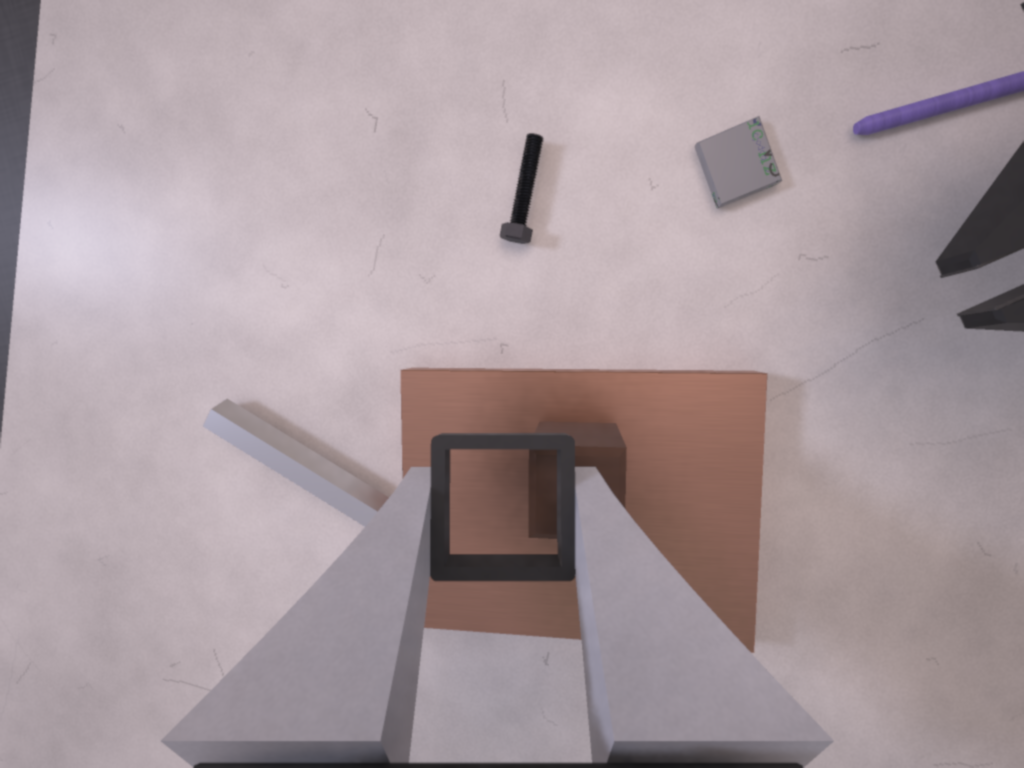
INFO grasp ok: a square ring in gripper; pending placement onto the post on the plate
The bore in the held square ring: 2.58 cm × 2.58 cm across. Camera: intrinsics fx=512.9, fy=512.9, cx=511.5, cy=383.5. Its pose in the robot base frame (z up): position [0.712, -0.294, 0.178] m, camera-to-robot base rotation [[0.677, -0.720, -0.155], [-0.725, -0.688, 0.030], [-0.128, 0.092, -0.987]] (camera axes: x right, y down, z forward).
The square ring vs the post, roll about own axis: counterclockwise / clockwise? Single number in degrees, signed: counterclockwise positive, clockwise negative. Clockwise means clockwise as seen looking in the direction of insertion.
+1
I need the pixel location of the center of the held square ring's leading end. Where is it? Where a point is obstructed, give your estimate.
[503, 499]
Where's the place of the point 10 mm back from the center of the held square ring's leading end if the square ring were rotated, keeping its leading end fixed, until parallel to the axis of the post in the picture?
[497, 513]
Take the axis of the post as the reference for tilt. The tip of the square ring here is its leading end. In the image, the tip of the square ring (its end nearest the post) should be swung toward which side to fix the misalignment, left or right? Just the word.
right
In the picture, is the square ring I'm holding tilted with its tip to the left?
Yes
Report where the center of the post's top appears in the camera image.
[576, 496]
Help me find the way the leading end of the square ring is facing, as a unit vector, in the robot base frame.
[-0.18, 0.00, -0.98]
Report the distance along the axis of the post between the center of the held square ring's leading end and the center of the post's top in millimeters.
5.7 mm
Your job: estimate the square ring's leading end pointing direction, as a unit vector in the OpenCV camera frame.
[0.00, 0.04, 1.00]
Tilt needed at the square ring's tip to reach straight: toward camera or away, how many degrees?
Toward, 9°
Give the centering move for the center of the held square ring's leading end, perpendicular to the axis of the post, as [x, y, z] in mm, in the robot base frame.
[11.8, -12.9, 0.0]
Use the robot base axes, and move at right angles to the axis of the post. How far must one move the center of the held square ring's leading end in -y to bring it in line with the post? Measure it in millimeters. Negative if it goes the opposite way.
+12.9
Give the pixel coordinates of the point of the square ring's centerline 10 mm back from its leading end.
[502, 507]
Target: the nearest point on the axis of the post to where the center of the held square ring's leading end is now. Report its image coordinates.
[576, 503]
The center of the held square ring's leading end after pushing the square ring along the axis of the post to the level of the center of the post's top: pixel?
[506, 492]
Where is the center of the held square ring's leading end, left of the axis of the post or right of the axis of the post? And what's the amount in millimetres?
Left, 17.1 mm
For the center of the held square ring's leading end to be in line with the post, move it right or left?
Right
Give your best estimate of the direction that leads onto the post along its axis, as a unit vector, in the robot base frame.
[0.00, 0.00, -1.00]
